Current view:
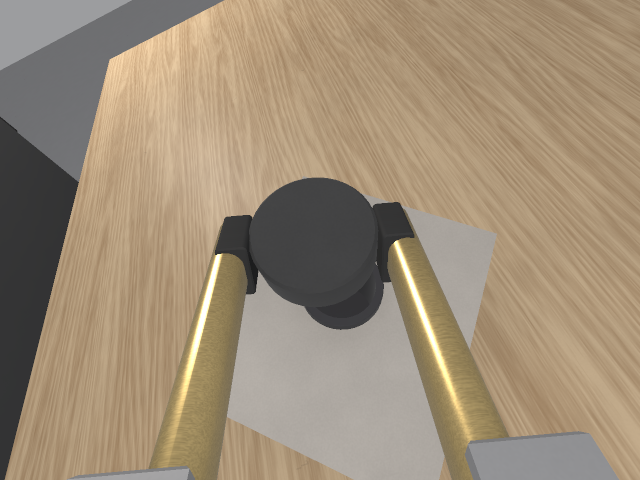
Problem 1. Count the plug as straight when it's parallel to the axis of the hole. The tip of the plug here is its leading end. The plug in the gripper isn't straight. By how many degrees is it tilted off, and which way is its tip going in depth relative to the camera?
2°, tip away from the camera

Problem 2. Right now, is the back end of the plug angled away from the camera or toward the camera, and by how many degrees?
Toward the camera, 2 degrees

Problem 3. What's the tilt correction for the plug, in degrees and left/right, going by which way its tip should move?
2° left

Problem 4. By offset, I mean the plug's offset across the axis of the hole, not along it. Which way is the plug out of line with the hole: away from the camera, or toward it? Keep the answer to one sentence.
It is out of line toward the camera.

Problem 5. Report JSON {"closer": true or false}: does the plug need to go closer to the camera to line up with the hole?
{"closer": false}

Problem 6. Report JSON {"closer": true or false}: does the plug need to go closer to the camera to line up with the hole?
{"closer": false}

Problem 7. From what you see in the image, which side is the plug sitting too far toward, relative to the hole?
The left
